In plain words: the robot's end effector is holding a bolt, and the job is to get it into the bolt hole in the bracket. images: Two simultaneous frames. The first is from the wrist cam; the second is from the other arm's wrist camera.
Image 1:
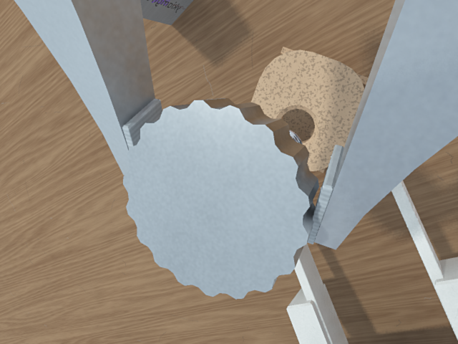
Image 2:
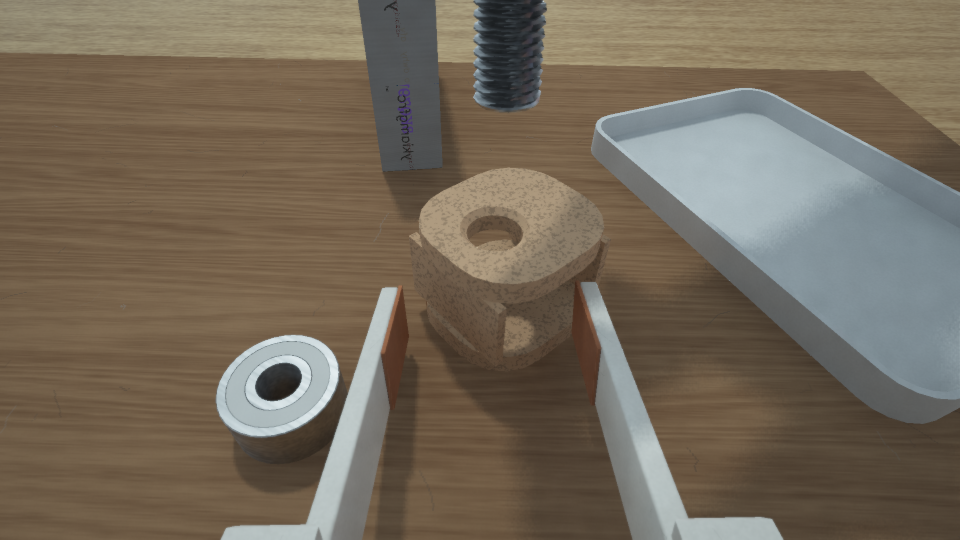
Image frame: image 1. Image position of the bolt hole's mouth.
(295, 127)

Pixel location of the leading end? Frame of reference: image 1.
(281, 149)

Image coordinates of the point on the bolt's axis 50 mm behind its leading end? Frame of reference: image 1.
(221, 194)

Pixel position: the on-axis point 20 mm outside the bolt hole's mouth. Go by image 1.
(287, 135)

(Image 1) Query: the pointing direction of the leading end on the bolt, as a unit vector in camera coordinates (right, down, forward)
[0.40, -0.25, 0.88]

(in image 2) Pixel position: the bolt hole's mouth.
(495, 227)

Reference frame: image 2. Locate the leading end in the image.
(506, 100)

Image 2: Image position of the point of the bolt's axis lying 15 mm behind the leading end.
(509, 33)

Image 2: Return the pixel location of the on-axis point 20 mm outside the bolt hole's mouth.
(497, 170)

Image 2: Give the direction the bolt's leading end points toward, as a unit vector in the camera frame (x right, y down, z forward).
[0.01, 0.75, 0.66]

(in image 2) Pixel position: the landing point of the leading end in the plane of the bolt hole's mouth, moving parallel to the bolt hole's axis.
(499, 231)

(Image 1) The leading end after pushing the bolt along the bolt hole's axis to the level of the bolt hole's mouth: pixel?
(299, 130)

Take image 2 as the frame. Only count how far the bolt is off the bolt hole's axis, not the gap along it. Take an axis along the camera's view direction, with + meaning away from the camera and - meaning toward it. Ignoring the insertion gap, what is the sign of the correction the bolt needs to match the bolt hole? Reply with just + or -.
+

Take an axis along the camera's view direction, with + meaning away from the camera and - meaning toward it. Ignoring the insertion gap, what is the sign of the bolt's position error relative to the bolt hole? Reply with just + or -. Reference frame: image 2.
-

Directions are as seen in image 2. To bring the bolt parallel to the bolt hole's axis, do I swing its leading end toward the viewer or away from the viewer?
Away

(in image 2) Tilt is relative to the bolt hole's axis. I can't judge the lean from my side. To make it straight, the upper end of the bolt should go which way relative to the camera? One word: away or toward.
toward

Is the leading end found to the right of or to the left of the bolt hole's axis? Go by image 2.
Right

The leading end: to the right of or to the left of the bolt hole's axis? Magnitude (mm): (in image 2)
Right, 1.3 mm

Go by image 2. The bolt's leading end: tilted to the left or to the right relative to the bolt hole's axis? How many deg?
Right, 1°
